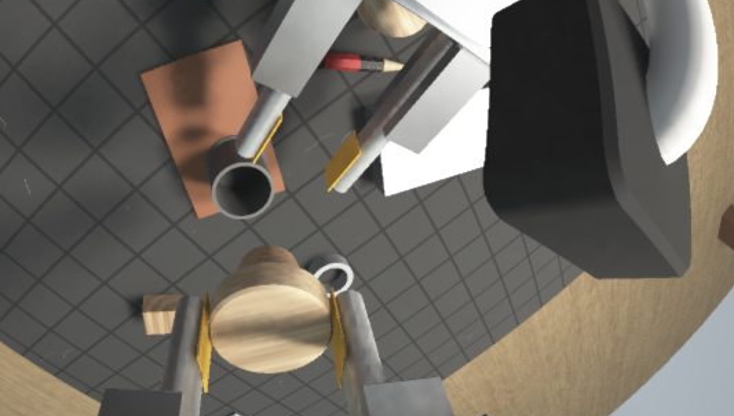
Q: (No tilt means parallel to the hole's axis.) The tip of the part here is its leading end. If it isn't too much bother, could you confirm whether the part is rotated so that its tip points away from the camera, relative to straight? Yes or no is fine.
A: Yes
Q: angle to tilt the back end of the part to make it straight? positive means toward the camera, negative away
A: -2°
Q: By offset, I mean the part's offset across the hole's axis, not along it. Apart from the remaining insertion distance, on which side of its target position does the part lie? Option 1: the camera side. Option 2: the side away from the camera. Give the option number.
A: 1
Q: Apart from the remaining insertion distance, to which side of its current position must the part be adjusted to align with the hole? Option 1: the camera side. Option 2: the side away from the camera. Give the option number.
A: 2
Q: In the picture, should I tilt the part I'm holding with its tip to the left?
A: Yes
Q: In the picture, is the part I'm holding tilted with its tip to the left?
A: No
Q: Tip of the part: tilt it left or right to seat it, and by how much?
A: Left by 9°
